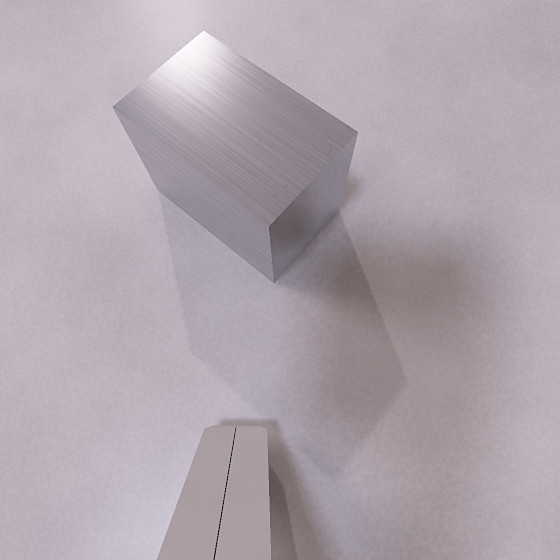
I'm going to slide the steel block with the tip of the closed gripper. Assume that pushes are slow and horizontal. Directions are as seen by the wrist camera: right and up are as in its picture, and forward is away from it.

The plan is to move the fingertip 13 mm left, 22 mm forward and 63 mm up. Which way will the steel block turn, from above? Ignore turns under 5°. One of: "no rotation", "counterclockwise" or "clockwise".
clockwise

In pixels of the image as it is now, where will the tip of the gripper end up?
[193, 155]

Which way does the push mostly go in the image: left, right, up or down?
up

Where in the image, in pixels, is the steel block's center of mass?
[241, 166]
